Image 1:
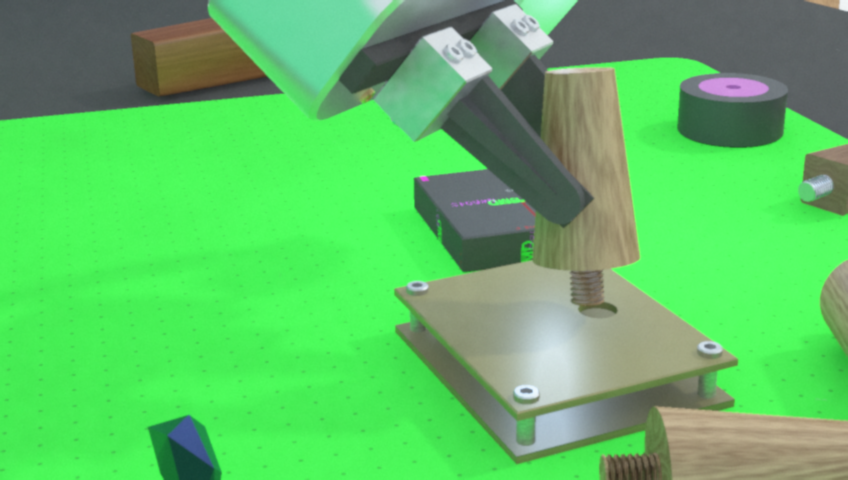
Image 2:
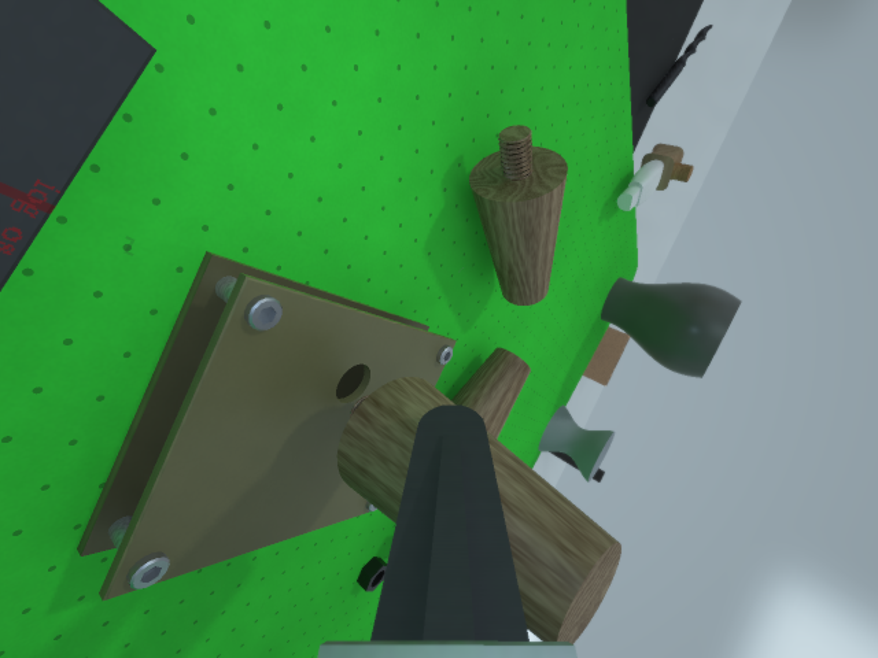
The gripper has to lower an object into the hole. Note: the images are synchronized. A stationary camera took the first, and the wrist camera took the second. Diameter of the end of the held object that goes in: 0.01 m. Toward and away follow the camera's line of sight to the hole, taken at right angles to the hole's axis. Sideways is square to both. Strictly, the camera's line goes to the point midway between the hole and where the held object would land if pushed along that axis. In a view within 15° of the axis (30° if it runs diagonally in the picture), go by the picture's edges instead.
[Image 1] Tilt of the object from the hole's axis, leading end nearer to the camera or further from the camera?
nearer
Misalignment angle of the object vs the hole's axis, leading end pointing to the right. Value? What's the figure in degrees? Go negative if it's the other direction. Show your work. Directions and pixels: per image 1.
Leading end at (587, 301)
50 mm back along its center line: (581, 128)
If it were straight, that would be at (593, 136)
The difference has a component of 12.1 px to the left
At about 3.66 px/mm, that's 12.1 / 3.66 = 3.3 mm
Its tail end leans asin(3.3 / 50) = 4° that way, so its leading end points to the right
Final answer: 4
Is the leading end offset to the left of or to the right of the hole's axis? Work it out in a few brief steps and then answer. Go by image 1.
Leading end at (587, 301), hole at (597, 309)
Gap along the axis ≈ 4.9 mm
Pushed straight in, it lands at (587, 317)
Its miss has a component of 10.6 px to the left
Scale that way ≈ 3.47 px/mm
Offset = 10.6 / 3.47 = 3.1 mm
Final answer: left
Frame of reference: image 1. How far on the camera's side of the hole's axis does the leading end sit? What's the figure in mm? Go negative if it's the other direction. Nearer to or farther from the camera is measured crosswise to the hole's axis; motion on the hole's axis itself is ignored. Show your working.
Image 1: leading end at (587, 301), hole at (597, 309)
Image 2: leading end at (365, 411), hole at (354, 383)
Let g be the gap along the axis, d the offset away from image 1's camera, and s the offset to the right in image 1
s ≈ -3.1 mm
In image 1 it looks 2.1 mm out along the axis: 0.9 g + 0.44 d = 2.1
In image 2 it looks 6.7 mm out along the axis: 0.8 g - 0.59 d + 0.12 s = 6.7
Solving: g = 4.9 mm, d = -5.3 mm
Final answer: 5.3
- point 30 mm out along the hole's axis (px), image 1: (601, 214)
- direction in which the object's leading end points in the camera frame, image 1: [0.06, 0.98, 0.20]
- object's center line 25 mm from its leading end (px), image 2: (425, 461)
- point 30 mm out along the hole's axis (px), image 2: (440, 444)
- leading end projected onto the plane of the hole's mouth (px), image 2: (353, 402)
